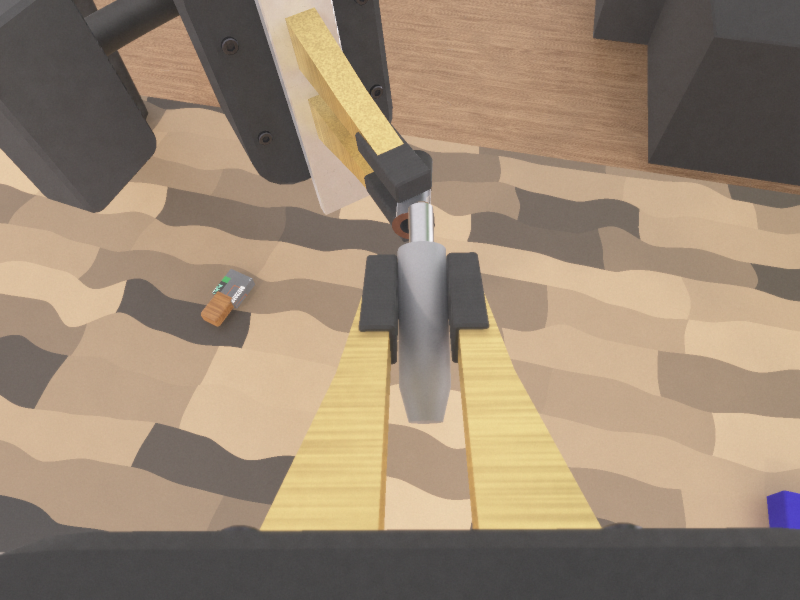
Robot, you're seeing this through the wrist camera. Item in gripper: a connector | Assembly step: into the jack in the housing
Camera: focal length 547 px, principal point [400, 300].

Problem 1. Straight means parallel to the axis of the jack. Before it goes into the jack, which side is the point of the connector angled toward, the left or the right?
It's angled toward the left.
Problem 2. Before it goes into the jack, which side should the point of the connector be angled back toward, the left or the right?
It should be angled back toward the right.
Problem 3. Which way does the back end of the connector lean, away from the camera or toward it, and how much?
Away from the camera, 15.1 degrees.
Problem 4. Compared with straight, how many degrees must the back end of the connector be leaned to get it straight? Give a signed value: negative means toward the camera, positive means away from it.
-15.1°
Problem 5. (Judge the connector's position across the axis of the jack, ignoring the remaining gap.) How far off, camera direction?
15 mm too close to the camera.
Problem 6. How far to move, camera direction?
15 mm away from the camera.
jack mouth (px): [412, 226]
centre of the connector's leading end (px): [420, 205]
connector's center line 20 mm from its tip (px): [422, 290]
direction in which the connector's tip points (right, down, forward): [-0.01, -0.95, 0.31]
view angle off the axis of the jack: 49.4 degrees
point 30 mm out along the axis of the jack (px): [404, 329]
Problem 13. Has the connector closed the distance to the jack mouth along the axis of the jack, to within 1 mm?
no
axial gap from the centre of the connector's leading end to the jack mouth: 6 mm
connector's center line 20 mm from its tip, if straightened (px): [415, 278]
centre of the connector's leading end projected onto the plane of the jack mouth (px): [422, 184]
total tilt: 15.8 degrees
